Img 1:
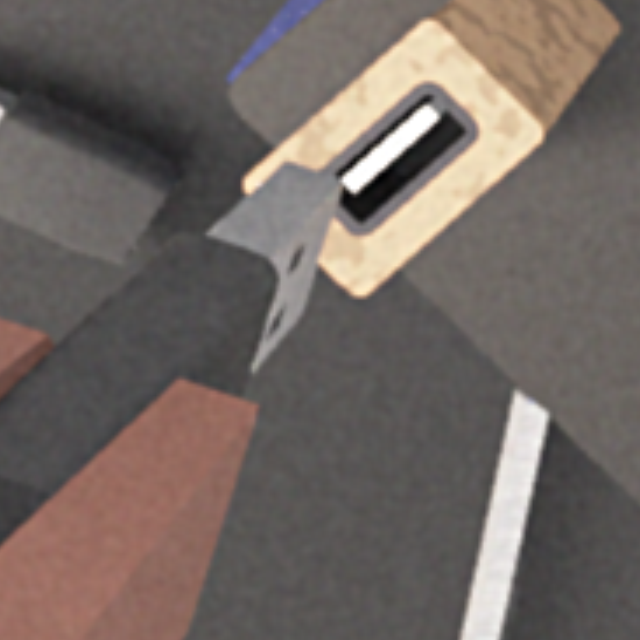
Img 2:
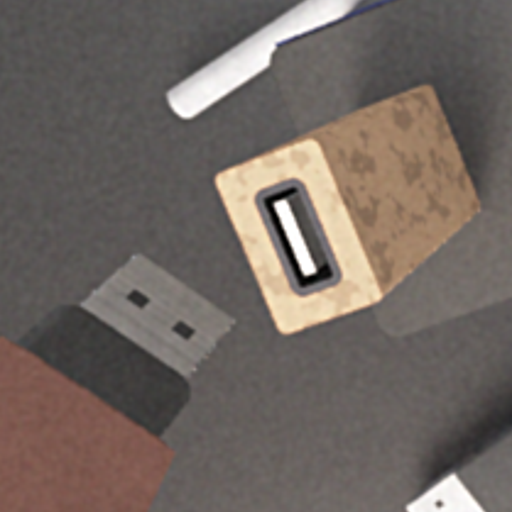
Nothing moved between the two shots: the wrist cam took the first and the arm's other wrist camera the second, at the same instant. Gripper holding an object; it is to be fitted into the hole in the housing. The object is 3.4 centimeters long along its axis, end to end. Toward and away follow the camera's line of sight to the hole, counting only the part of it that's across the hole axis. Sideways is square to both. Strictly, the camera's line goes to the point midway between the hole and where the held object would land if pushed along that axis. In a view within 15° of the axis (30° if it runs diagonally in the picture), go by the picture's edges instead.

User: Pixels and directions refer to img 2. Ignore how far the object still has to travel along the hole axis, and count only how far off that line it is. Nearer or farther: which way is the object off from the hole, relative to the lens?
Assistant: Farther

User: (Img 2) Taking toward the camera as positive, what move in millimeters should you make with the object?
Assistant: 1.1 mm

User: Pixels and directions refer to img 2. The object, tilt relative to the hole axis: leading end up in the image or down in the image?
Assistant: Up

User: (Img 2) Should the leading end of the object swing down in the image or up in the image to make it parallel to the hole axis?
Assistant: Down

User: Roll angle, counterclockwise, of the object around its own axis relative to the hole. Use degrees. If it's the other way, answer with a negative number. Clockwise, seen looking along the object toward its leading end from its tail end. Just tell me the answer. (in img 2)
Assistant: 27
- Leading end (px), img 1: [294, 237]
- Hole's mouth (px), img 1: [394, 159]
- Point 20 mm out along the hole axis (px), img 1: [308, 247]
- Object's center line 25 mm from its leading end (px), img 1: [83, 463]
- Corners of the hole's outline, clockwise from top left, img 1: [320, 186], [428, 91], [468, 131], [361, 226]
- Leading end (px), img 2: [176, 300]
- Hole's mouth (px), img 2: [298, 237]
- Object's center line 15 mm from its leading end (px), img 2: [95, 385]
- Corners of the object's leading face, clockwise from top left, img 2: [139, 251], [236, 319], [212, 348], [114, 280]
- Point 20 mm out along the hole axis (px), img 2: [205, 297]
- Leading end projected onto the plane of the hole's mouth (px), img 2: [285, 232]
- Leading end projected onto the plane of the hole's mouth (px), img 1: [393, 139]

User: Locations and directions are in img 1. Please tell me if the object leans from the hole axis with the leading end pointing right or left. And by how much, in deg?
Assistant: Right, 6°

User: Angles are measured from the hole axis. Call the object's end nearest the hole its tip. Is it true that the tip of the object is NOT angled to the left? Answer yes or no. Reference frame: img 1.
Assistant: yes
